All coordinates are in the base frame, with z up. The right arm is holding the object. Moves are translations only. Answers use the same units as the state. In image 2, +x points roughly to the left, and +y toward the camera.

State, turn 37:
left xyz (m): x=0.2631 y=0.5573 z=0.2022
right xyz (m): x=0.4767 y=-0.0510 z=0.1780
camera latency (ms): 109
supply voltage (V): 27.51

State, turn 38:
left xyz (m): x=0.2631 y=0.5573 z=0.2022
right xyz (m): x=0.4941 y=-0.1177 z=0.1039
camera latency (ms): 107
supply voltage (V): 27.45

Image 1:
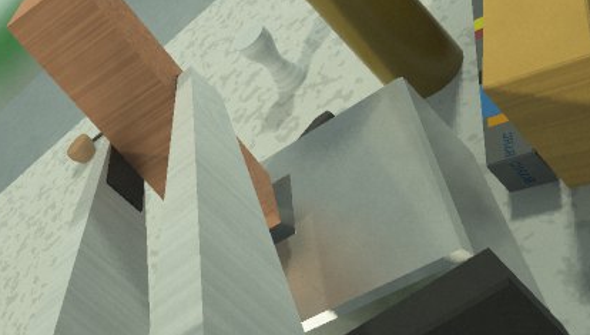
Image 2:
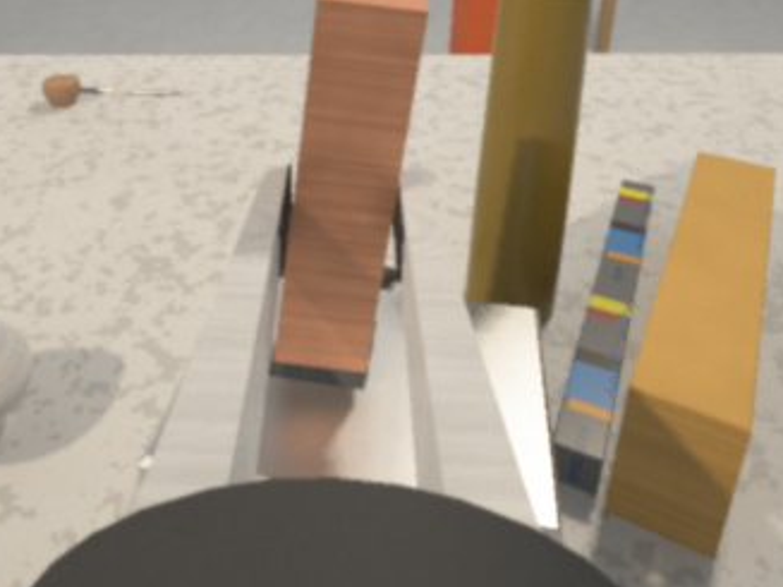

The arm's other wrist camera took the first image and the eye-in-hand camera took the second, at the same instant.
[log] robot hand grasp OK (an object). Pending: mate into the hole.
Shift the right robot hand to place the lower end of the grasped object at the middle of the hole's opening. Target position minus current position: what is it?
x=-0.0007 y=-0.0052 z=-0.0090
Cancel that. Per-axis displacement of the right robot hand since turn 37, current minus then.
x=0.0174 y=-0.0667 z=-0.0741
